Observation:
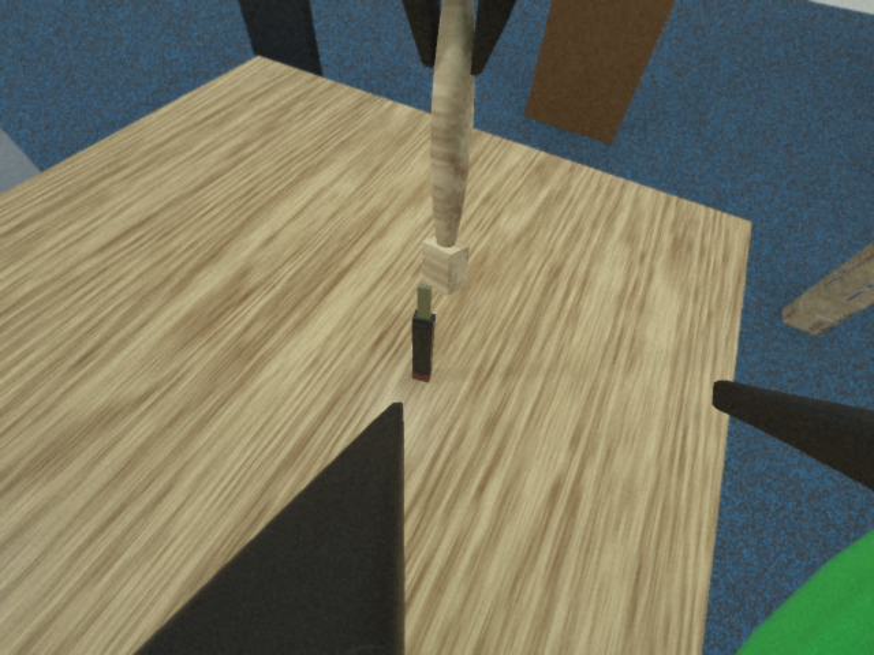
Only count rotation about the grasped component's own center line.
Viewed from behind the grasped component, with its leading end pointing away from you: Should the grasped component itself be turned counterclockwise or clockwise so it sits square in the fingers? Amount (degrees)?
Counterclockwise, 32°
